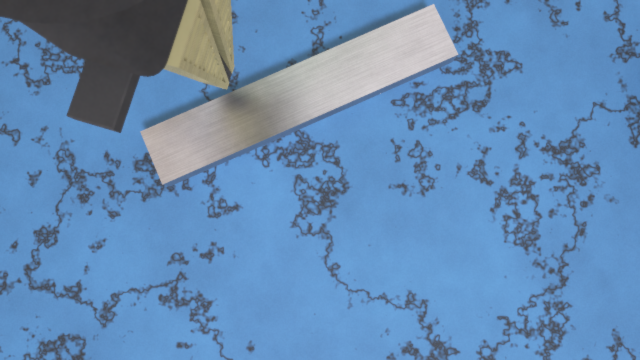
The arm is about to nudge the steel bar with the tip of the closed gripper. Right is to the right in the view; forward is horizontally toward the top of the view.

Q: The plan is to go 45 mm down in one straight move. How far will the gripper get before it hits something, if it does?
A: About 25 mm
